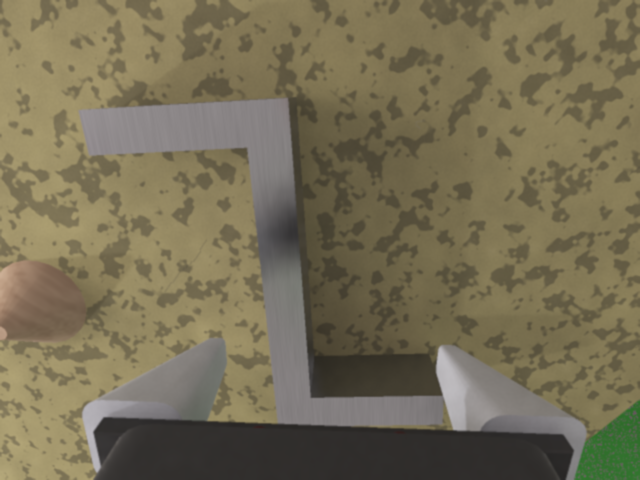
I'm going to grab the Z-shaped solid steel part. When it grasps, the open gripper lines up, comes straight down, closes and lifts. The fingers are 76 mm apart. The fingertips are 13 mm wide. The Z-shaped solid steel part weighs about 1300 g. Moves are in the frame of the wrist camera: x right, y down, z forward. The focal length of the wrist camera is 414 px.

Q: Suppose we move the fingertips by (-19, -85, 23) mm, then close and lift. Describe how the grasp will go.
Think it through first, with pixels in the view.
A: Open fingertips: (194, 133) and (376, 136)
Their height above the table: 20 mm
Way in: a finger hits the Z-shaped solid steel part at (173, 149).
Answer: A finger hits the Z-shaped solid steel part on the way in.

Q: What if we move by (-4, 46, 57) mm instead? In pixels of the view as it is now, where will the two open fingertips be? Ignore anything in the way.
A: (244, 412) and (396, 417)

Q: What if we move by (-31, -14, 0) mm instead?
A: (140, 314) and (349, 320)

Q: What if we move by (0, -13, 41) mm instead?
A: (246, 300) and (411, 305)

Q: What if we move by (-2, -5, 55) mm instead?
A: (246, 312) and (401, 316)

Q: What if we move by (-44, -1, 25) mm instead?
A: (135, 333) and (315, 339)
